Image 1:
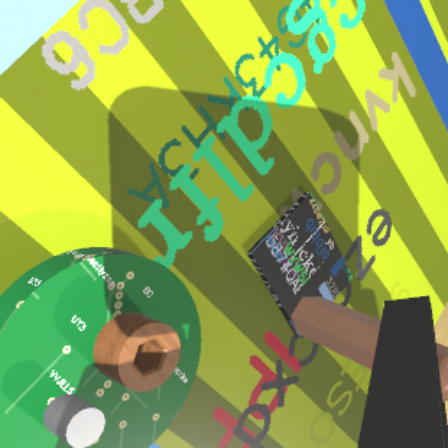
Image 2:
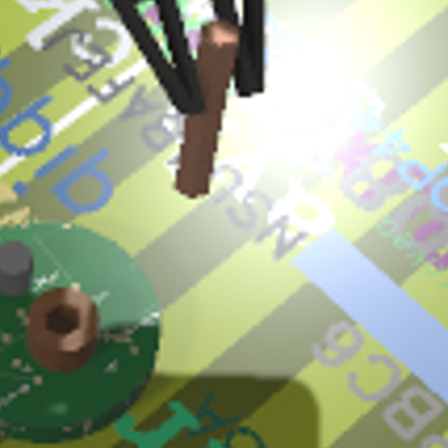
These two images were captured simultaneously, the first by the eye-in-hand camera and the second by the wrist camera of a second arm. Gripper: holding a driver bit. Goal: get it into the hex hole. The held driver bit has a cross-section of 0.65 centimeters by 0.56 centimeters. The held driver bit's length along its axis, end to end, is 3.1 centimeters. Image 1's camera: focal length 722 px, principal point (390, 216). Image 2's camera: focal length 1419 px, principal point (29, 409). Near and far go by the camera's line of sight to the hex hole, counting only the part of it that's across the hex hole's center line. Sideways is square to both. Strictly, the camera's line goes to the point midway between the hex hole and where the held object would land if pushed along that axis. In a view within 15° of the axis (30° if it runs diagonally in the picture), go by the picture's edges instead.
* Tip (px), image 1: (307, 314)
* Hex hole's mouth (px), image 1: (150, 357)
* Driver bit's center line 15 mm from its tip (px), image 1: (369, 341)
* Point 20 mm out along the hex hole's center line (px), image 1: (215, 387)
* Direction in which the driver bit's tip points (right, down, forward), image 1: [-0.64, -0.14, 0.75]
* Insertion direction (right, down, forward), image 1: [-0.78, -0.15, 0.61]
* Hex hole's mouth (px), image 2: (63, 318)
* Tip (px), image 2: (191, 186)
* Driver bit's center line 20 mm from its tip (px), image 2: (209, 91)
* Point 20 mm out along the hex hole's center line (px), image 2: (66, 264)
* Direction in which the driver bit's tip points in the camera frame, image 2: [-0.04, 0.59, 0.81]
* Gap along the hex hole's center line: 44 mm
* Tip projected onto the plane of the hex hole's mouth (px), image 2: (167, 316)
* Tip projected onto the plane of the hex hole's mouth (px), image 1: (142, 259)
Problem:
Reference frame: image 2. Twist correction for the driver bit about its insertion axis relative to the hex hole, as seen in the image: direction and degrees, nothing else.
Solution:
counterclockwise 15°
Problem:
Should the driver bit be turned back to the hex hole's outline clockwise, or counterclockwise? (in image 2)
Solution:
counterclockwise
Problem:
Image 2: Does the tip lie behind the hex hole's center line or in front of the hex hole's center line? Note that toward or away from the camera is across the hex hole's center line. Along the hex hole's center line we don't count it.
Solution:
Behind
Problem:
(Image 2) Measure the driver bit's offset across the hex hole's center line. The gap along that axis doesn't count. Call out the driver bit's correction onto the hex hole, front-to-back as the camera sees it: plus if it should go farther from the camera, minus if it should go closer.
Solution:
-3 mm
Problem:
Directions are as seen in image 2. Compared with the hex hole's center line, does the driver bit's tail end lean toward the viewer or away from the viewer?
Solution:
Away
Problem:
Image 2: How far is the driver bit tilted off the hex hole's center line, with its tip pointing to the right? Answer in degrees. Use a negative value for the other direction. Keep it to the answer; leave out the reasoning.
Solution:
-1
